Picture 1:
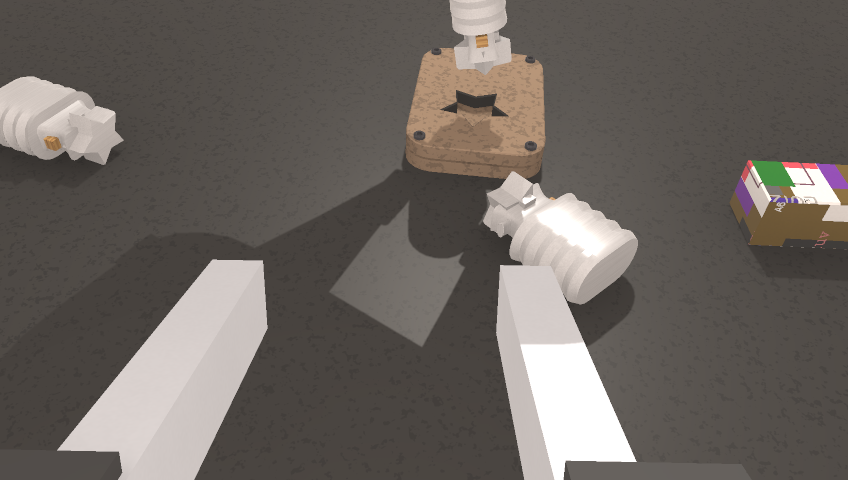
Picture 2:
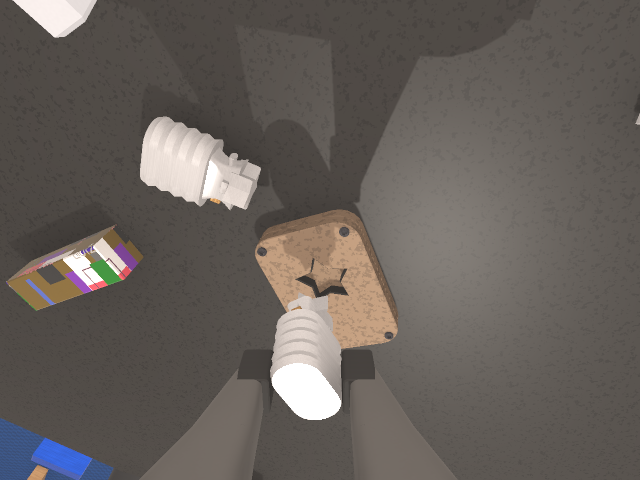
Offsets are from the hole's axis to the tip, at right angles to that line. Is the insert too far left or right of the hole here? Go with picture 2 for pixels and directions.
left
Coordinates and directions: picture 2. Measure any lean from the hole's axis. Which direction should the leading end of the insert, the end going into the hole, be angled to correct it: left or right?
right
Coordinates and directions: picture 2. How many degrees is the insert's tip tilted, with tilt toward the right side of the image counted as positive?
-8°
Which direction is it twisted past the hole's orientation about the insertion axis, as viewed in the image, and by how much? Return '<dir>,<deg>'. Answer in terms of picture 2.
counterclockwise,6
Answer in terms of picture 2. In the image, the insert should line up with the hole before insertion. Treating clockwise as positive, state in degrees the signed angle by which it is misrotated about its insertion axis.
-6°
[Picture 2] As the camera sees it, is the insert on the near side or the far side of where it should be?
the near side
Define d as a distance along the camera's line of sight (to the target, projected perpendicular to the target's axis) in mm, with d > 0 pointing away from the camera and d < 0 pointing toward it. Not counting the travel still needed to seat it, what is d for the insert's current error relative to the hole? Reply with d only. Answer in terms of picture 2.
-1
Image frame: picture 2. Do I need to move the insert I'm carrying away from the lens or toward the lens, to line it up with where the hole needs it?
I need to move it away from the lens.
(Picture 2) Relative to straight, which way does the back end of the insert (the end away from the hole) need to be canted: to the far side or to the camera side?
Far side
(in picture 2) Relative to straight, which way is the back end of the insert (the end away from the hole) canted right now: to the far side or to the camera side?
Camera side
